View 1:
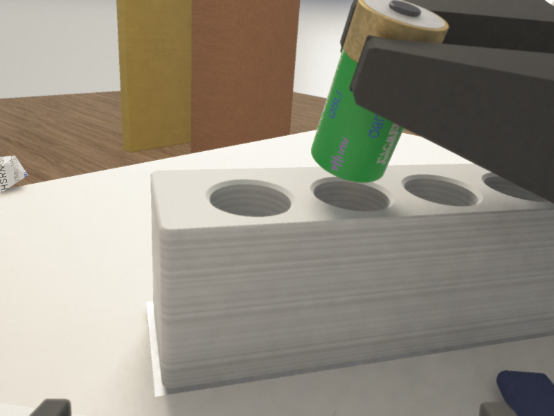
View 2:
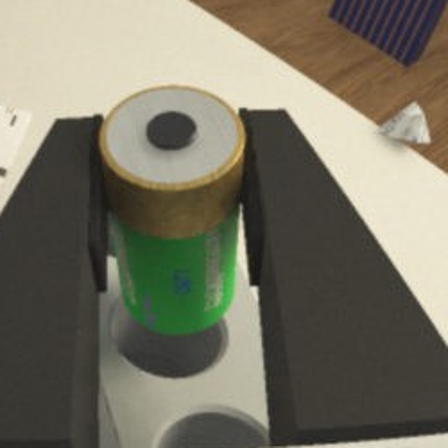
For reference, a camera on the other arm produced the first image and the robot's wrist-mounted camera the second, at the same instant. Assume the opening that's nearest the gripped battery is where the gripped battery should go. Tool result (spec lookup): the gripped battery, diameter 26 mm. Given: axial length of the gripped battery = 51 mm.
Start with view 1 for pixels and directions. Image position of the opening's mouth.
(352, 192)
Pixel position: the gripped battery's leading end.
(347, 160)
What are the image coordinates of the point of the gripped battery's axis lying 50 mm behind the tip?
(404, 10)
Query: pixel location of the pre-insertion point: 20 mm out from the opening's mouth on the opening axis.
(361, 137)
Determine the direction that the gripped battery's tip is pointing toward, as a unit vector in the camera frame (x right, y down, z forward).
[-0.23, 0.76, 0.60]
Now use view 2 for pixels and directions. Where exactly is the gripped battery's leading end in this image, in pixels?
(177, 285)
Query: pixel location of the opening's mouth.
(168, 328)
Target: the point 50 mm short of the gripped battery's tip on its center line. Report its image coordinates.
(171, 133)
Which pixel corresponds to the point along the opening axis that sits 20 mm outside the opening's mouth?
(185, 272)
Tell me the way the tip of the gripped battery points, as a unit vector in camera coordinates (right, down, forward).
[0.04, 0.61, 0.79]
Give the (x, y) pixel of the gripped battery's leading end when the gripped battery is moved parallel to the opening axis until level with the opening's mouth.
(168, 317)
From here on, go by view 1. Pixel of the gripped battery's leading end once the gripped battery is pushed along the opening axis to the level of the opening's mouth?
(342, 191)
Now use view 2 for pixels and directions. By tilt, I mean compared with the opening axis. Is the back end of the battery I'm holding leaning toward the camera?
Yes.
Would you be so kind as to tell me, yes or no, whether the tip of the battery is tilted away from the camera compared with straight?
Yes
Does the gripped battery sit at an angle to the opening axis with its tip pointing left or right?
Right
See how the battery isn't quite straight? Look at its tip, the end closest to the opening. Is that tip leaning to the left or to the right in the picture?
Right
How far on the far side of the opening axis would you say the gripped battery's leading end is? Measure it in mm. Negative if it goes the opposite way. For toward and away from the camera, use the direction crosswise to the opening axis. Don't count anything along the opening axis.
3
